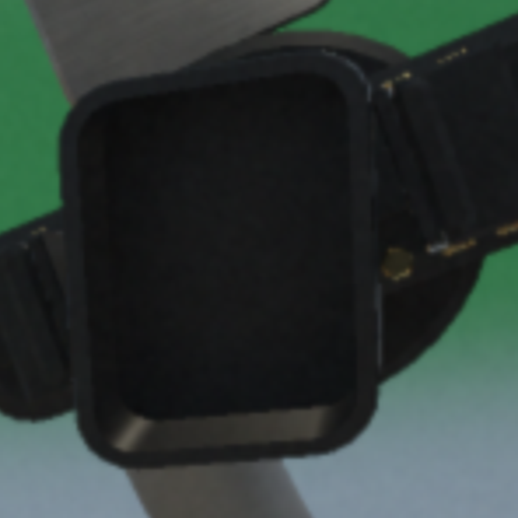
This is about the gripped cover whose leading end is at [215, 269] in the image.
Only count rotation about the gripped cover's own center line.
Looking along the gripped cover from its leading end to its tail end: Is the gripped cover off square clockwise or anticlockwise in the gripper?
clockwise

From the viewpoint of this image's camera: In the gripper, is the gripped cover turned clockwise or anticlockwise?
clockwise

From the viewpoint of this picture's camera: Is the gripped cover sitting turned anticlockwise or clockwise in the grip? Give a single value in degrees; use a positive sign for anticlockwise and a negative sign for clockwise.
-16

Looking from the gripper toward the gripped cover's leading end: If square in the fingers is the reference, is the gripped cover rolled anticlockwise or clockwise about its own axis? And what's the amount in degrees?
anticlockwise, 16°

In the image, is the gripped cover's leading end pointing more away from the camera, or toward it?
toward
